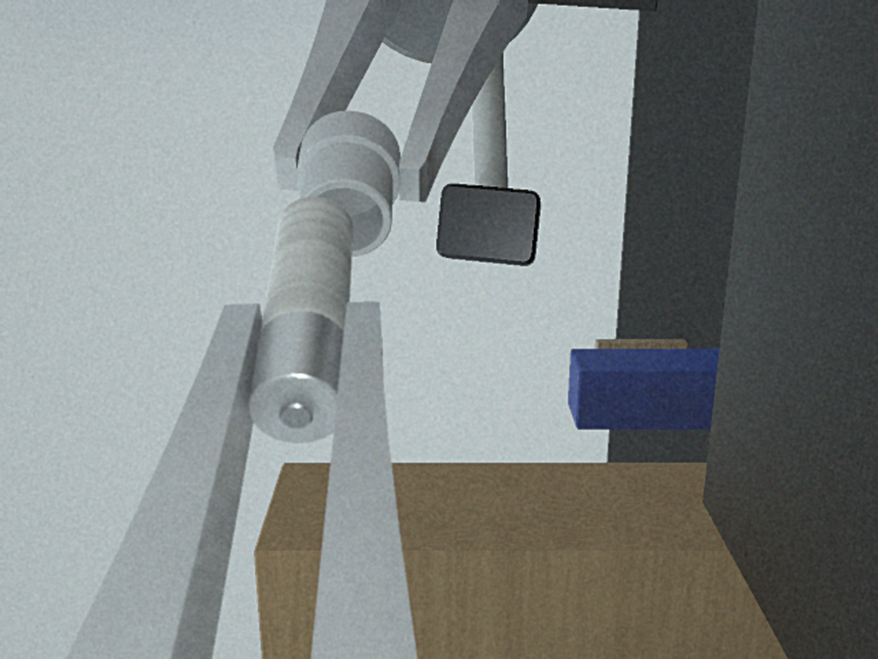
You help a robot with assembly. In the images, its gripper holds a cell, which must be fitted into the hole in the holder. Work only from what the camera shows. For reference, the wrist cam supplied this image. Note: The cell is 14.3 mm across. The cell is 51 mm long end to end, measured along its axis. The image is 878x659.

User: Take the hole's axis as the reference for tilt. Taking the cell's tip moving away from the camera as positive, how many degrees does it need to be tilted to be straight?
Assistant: -2°
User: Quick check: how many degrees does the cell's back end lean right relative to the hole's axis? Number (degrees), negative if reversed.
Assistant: +1
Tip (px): (315, 227)
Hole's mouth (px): (345, 220)
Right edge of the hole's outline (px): (383, 225)
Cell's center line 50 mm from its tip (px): (296, 411)
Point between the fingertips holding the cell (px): (306, 322)
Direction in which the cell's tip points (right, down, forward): [-0.05, -0.63, 0.77]
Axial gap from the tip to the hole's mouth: 3.7 mm
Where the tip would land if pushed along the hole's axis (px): (317, 216)
